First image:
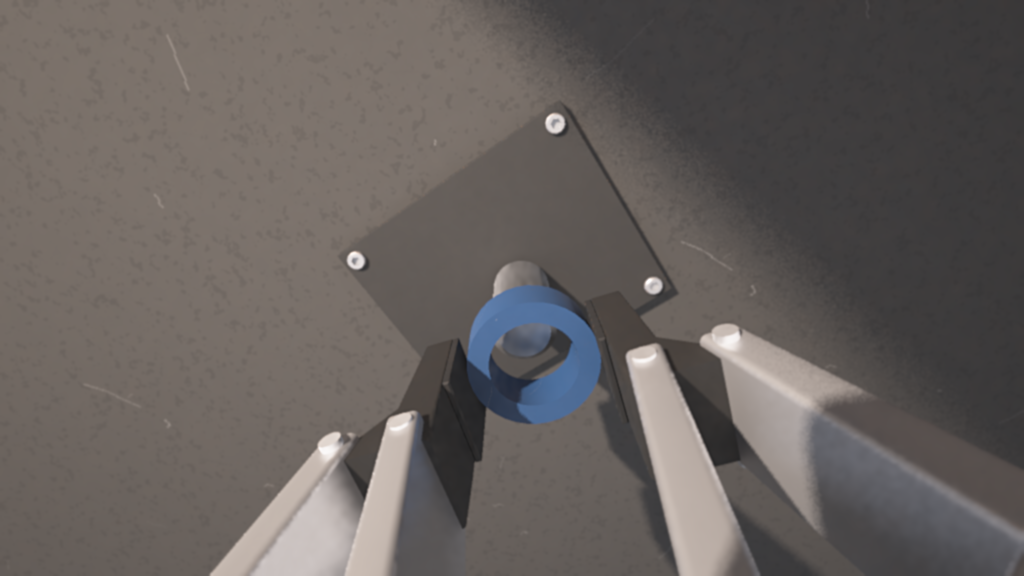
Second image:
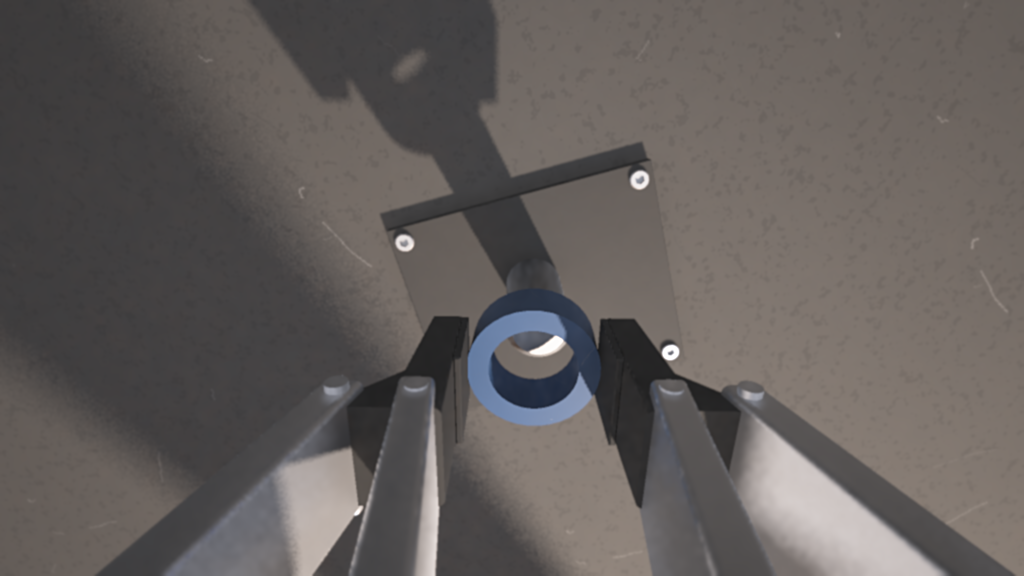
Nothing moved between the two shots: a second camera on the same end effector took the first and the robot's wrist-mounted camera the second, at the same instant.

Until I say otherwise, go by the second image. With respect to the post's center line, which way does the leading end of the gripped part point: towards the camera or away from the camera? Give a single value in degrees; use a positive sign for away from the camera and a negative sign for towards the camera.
-1.9

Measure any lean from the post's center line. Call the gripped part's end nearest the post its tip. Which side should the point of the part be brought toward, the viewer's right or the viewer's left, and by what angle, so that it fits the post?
The viewer's left, 2.9°

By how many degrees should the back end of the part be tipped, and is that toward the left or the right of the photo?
2.9°, toward the right.

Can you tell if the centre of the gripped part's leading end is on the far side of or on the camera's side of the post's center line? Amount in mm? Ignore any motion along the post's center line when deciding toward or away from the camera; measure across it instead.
Far side, 0.1 mm
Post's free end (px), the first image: [523, 332]
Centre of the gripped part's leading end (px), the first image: [530, 342]
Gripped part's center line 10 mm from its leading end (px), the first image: [532, 357]
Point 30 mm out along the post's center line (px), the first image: [526, 385]
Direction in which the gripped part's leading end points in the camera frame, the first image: [-0.03, -0.30, 0.95]
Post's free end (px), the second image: [538, 329]
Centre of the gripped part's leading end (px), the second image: [533, 343]
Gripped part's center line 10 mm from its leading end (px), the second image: [533, 361]
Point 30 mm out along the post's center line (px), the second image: [545, 381]
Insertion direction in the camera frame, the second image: [0.00, -0.35, 0.94]
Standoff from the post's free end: 8.6 mm
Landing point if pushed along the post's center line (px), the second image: [532, 331]
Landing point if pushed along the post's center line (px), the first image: [529, 329]
